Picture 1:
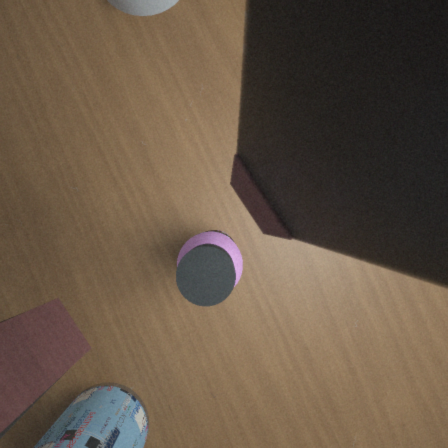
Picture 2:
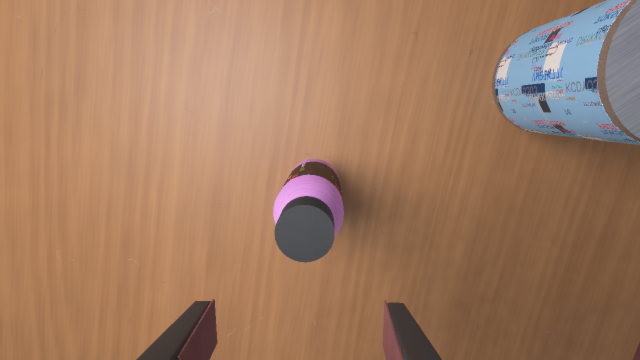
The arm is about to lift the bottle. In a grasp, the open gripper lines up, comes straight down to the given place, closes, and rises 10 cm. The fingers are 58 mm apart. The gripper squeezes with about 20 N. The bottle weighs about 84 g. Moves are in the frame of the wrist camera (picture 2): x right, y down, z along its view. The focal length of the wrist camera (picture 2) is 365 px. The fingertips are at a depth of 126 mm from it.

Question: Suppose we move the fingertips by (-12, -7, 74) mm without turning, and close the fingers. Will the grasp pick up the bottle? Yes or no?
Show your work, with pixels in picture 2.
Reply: Open fingertips: (232, 257) and (338, 258)
Their height above the table: 87 mm
Way in: clear.
The fingers overlap it by 5 mm from their tips.
They only catch its edge, so the first finger pushes it aside.
Answer: No
